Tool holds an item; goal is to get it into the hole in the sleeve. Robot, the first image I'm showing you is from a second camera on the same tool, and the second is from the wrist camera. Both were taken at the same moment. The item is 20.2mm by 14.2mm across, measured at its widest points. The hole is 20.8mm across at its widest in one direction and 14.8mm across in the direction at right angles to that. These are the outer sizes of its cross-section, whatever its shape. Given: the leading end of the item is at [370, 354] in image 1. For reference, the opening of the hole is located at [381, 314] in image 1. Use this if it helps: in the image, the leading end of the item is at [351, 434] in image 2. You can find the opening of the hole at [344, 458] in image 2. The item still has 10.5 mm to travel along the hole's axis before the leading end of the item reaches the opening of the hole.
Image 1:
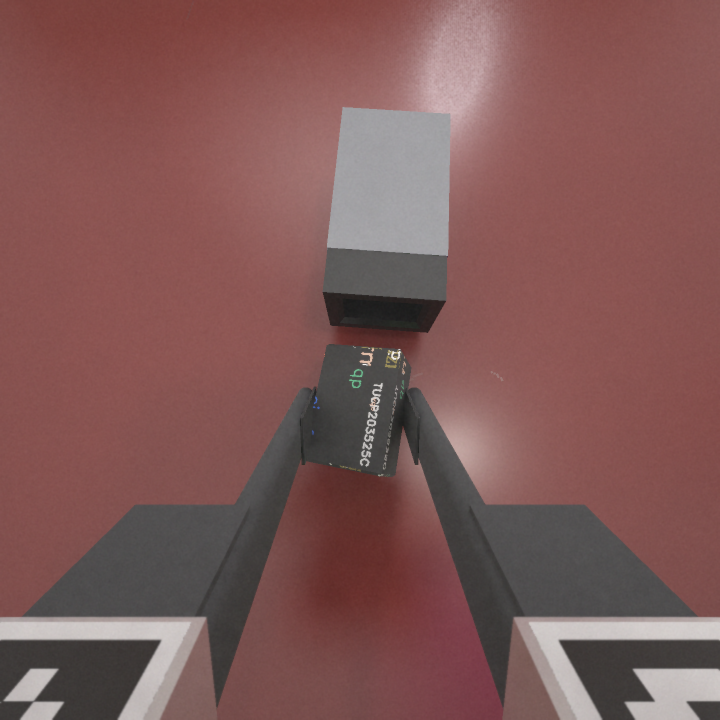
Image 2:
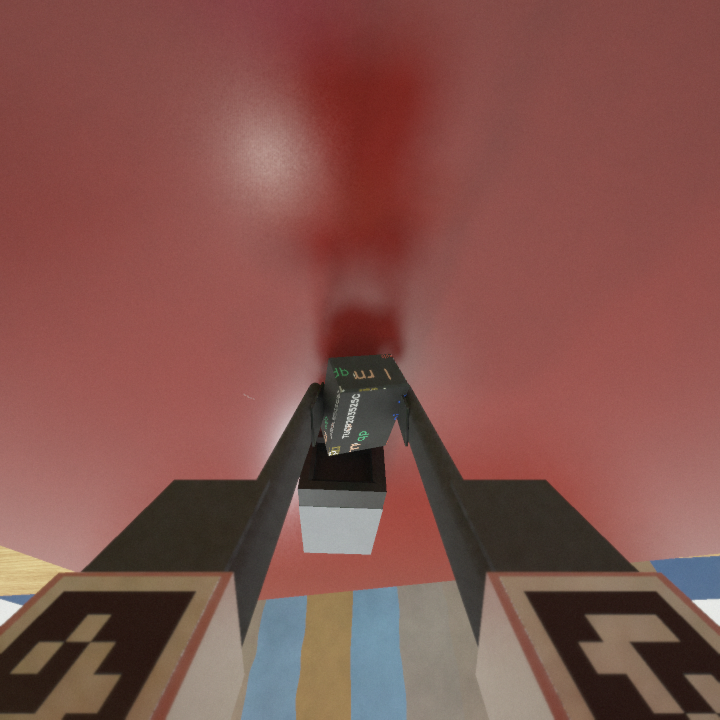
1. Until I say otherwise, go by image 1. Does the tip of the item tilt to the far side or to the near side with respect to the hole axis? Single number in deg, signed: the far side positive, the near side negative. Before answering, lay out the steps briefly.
If it were straight, the item would be seen about 75° from end-on
It's seen about 74° from end-on
Its rear end leans 75 - 74 = 1° to the near side, so its tip points to the far side
Answer: +1

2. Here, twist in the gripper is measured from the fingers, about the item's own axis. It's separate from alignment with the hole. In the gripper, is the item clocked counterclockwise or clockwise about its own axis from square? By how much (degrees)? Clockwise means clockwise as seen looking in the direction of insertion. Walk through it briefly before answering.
Across its tip, its midline runs from [338, 351] to [404, 357]
Square in the fingers, that would run from [336, 348] to [405, 360]
So it's rolled about 18° counterclockwise
Answer: 18° counterclockwise

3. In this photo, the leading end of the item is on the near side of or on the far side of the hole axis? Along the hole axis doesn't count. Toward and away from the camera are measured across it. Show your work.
Image 1: tip at [370, 354], hole at [381, 314]
Image 2: tip at [351, 434], hole at [344, 458]
Let g be the gap along the axis, d the offset away from image 1's camera, and s the offset to the right in image 1
s ≈ -2.1 mm
In image 1 it looks 10.9 mm out along the axis: 0.93 g + 0.37 d = 10.9
In image 2 it looks 8.4 mm out along the axis: 0.54 g + 0.84 d - 0.04 s = 8.4
Solving: g = 10.5 mm, d = 3.2 mm
Answer: far side

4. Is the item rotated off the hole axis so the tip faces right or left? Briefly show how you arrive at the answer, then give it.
Tip at [370, 354]
30 mm back along its center line: [350, 467]
If it were straight, that would be at [362, 469]
The difference has a component of 12.4 px left
At about 3.99 px/mm, that's 12.4 / 3.99 = 3.1 mm
Its rear end leans asin(3.1 / 30) = 6° that way, so its tip points right
Answer: right

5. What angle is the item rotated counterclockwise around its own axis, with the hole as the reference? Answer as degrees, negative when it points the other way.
+18

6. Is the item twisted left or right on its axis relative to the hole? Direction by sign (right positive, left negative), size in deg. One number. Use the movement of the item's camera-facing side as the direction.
-18

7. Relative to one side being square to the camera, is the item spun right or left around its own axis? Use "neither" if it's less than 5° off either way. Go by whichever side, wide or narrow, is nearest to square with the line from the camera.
left

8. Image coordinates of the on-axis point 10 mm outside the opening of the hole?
[379, 350]

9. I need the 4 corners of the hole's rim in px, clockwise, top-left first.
[341, 300], [424, 306], [415, 326], [344, 321]

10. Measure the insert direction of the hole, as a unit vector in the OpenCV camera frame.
[0.08, -0.97, 0.25]

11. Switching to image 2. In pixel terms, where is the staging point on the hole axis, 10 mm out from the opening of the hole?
[345, 442]

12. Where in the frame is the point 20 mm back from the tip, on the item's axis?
[362, 395]

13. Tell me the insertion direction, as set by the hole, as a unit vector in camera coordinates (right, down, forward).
[-0.08, 0.78, 0.62]

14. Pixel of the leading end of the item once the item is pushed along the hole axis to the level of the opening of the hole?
[349, 451]

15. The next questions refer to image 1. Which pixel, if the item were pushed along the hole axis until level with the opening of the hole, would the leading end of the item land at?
[373, 318]
